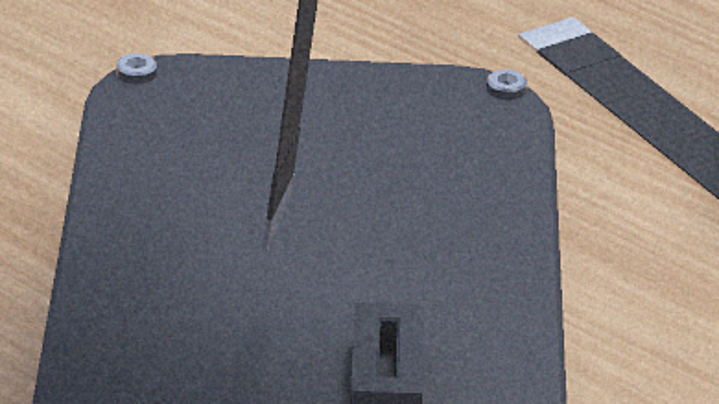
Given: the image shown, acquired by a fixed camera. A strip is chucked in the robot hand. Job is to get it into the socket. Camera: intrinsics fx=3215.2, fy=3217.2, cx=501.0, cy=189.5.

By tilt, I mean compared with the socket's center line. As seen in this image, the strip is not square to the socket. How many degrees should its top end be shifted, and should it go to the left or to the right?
5 degrees, to the left
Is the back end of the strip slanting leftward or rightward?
It slants rightward.
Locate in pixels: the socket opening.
(388, 346)
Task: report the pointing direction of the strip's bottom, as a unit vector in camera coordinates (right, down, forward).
[-0.15, 0.77, 0.62]
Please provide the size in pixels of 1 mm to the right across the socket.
9.9
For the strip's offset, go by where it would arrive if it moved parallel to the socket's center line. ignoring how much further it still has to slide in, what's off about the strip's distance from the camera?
it's too far
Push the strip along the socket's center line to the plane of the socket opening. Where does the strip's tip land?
(274, 283)
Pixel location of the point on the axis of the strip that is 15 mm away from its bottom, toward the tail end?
(292, 111)
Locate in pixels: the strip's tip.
(275, 226)
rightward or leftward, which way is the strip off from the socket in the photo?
leftward
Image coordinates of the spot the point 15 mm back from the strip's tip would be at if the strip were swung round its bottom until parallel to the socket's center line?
(278, 103)
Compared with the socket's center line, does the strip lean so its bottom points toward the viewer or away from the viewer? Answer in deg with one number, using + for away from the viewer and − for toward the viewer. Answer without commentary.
5
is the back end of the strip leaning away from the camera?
no
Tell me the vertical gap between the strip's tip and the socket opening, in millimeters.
7.3
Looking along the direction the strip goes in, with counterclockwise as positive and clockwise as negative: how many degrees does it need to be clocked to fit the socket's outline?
13°
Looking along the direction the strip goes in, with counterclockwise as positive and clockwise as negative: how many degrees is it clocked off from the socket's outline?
-13°
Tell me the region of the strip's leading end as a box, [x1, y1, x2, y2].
[262, 201, 289, 250]
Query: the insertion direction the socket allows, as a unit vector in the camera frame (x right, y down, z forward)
[-0.06, 0.82, 0.56]
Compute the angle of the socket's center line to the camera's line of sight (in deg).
53
